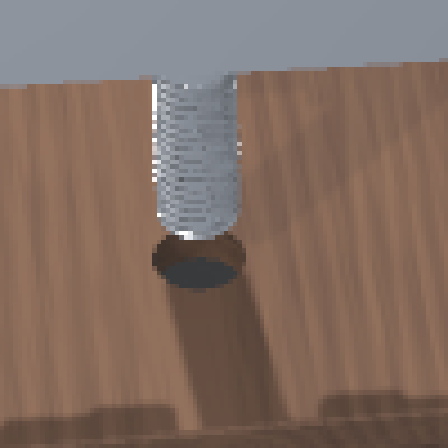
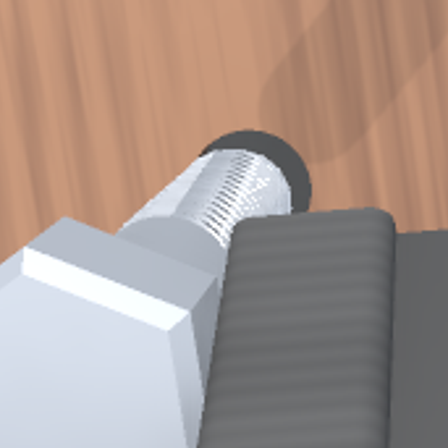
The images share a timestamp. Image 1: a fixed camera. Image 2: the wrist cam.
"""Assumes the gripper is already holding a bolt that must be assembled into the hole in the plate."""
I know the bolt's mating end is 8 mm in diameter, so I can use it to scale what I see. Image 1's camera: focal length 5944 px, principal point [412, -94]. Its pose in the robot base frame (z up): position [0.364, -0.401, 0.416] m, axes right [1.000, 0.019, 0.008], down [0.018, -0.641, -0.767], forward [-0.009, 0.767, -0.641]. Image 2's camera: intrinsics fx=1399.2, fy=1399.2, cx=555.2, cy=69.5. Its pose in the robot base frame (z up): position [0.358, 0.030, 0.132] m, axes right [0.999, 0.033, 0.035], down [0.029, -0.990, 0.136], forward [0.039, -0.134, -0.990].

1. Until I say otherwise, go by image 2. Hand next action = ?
It's lined up and straight, so guide it straight in.
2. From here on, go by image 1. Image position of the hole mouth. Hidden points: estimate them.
[199, 257]
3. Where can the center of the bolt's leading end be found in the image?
[198, 212]
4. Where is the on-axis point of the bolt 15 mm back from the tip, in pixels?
[194, 94]
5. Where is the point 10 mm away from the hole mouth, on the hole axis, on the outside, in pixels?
[197, 180]
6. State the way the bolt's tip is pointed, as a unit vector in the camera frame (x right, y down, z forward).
[0.00, 0.77, 0.64]
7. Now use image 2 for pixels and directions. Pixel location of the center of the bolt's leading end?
[235, 203]
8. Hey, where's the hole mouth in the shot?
[250, 190]
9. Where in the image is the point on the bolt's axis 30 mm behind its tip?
[109, 349]
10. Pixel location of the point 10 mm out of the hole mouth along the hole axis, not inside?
[222, 223]
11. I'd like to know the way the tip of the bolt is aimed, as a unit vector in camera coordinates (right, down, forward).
[-0.03, -0.14, 0.99]
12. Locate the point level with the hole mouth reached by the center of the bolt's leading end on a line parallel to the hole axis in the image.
[250, 185]
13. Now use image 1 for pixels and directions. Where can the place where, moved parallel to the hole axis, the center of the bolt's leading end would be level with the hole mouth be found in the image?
[199, 255]
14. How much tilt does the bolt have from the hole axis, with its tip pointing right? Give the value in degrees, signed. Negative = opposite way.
0
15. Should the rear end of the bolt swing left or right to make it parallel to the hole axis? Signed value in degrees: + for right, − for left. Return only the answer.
0
